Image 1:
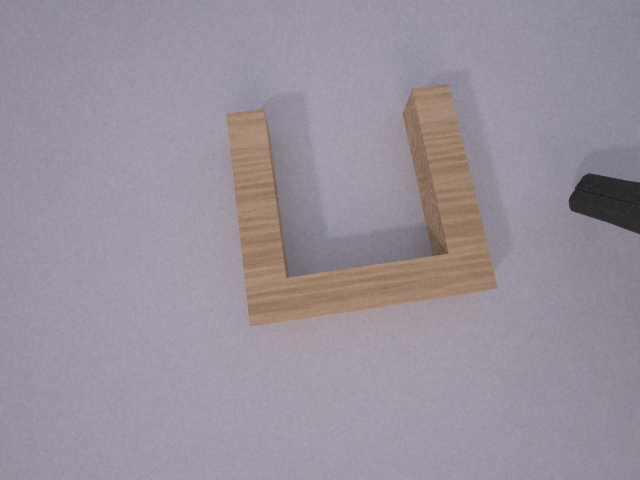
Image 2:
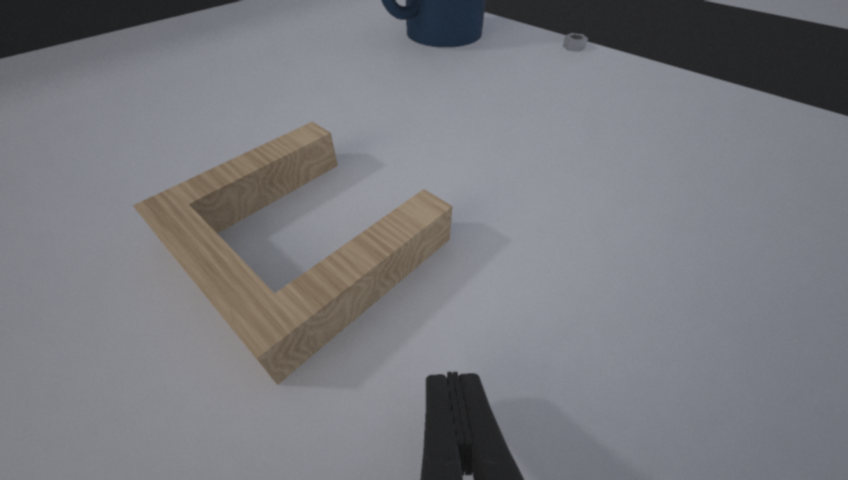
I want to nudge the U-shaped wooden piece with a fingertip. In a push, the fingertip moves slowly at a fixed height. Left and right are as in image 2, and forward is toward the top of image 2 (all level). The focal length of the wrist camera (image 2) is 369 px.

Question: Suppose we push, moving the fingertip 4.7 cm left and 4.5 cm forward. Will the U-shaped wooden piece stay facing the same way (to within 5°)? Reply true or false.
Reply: true

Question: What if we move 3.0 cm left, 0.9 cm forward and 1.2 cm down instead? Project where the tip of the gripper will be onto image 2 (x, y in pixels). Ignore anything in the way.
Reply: (360, 371)

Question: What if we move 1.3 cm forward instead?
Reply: (450, 343)
